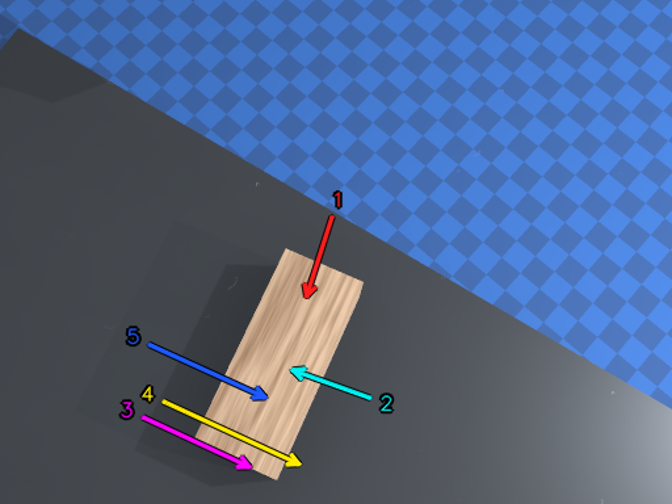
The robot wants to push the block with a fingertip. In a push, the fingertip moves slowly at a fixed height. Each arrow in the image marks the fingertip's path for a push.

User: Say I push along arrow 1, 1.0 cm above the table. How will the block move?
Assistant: It slides along with almost no turn.
